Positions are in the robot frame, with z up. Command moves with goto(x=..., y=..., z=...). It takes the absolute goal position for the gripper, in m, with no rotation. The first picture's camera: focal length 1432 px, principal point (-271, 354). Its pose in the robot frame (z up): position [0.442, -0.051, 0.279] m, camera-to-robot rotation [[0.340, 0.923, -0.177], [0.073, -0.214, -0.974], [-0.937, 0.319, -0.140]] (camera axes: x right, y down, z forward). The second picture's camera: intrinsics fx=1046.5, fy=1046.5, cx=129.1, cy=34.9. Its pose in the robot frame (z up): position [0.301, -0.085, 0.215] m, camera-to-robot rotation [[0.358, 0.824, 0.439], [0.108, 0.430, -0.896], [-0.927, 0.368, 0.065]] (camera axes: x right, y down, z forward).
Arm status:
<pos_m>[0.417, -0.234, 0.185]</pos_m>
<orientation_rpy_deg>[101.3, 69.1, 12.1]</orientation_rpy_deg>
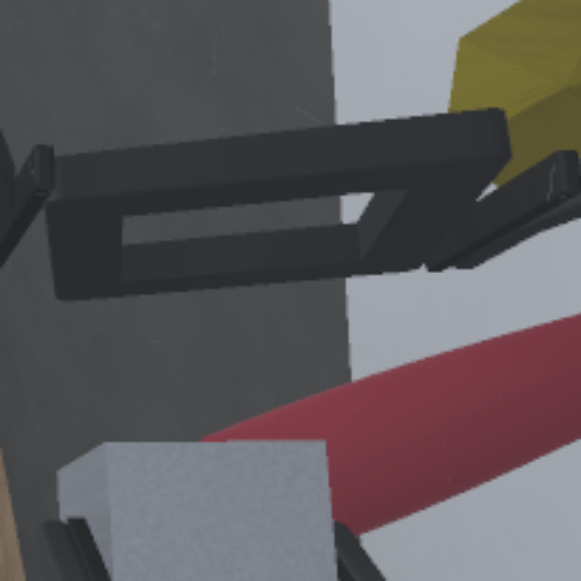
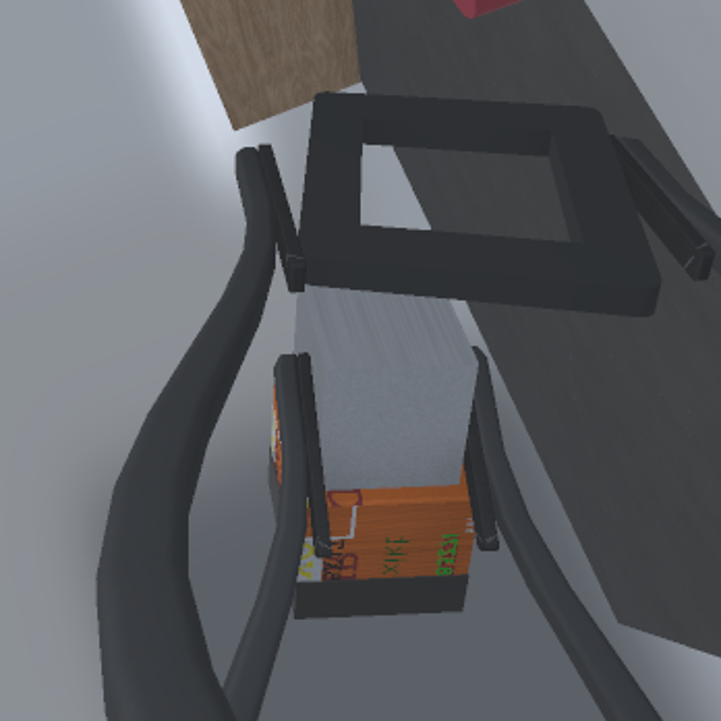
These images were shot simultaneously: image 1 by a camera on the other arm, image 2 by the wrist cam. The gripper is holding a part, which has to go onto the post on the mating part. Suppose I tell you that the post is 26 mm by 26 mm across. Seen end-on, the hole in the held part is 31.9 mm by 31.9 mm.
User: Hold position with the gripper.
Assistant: goto(x=0.417, y=-0.234, z=0.185)
